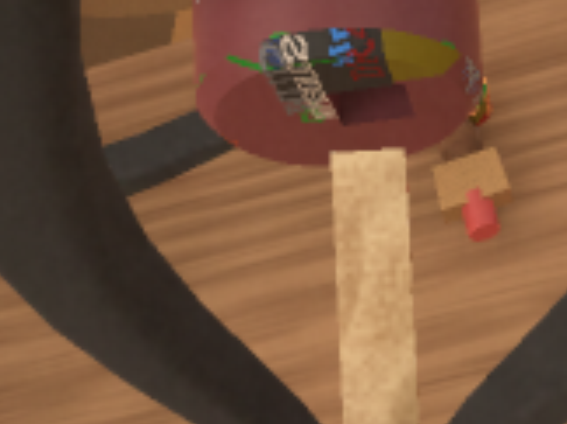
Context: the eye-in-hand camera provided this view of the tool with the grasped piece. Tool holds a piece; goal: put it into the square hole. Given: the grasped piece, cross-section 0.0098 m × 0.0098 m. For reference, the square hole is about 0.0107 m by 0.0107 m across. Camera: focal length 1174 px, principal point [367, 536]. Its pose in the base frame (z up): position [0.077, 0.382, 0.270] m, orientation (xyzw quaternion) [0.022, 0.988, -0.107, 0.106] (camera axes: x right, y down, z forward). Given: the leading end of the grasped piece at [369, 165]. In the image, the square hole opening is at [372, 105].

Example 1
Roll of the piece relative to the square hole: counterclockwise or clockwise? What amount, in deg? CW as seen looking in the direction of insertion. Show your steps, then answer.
Across its tip, its midline runs from [333, 167] to [405, 162]
Matched to the square hole, that would run from [334, 169] to [405, 160]
So it's rolled about 7° clockwise
=> 7° clockwise
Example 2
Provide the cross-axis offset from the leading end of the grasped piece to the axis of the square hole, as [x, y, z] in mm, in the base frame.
[-0.1, -0.6, -4.0]
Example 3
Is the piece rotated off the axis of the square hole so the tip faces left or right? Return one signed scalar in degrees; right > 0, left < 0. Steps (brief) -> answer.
Tip at [369, 165]
30 mm back along its center line: [380, 383]
If it were straight, that would be at [381, 382]
The difference has a component of 0.8 px left
At about 7.46 px/mm, that's 0.8 / 7.46 = 0.1 mm
Its tail end leans asin(0.1 / 30) = 0° that way
=> 0
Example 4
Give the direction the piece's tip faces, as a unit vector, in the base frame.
[0.00, -0.99, 0.15]
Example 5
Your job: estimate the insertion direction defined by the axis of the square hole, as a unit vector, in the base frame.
[0.00, -0.99, 0.14]
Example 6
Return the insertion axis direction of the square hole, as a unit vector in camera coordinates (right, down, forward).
[-0.05, -1.00, 0.08]
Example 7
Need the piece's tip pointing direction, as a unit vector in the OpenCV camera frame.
[-0.05, -1.00, 0.07]
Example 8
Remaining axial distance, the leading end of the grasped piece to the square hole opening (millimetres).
10.1 mm
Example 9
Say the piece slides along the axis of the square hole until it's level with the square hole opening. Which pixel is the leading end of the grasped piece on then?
[365, 93]
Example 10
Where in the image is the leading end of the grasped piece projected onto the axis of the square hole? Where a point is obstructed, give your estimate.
[376, 175]
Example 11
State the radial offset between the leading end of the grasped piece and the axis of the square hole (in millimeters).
4.0
